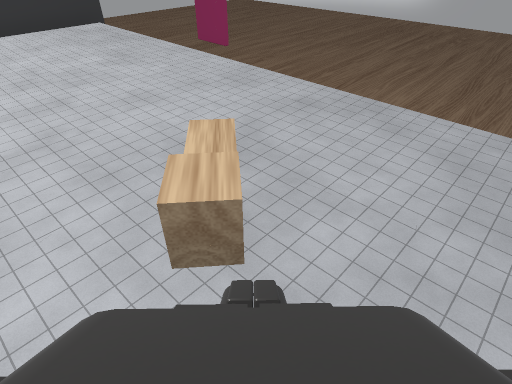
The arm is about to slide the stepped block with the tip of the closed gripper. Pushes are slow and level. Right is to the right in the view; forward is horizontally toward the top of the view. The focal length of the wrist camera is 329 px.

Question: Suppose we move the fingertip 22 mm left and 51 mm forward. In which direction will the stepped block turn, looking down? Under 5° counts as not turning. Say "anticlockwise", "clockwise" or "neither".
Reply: neither

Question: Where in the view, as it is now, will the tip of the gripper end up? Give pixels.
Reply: (212, 221)
